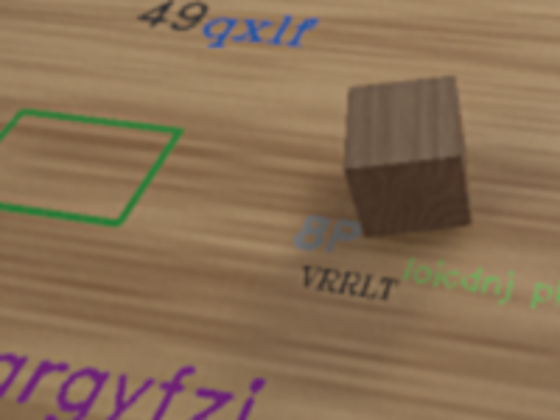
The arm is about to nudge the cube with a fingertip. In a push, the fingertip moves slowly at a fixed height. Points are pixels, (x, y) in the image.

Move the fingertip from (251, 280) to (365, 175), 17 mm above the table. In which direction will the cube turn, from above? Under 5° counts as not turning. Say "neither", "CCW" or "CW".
neither
